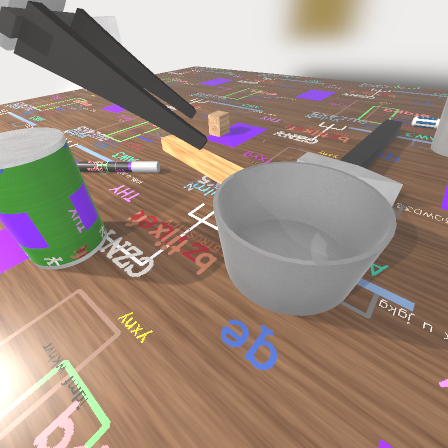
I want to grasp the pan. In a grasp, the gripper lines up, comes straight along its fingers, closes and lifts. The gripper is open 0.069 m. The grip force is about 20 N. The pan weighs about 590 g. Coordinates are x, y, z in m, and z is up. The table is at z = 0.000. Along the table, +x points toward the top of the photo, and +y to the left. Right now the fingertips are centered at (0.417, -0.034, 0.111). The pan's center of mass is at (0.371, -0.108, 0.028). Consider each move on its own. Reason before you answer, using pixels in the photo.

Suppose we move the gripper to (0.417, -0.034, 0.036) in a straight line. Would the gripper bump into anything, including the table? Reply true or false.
Path of the gripper's tip: (198, 127) to (205, 199)
Height above the table: 0.111 m to 0.036 m
After 0.043 m, a finger hits the pan at (196, 159).
Answer: true

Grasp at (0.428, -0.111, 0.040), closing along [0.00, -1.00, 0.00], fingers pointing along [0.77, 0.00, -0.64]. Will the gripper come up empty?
Open fingertips: (245, 190) and (310, 188)
Their height above the table: 0.040 m
Way in: a finger hits the pan at (239, 181).
Answer: Yes
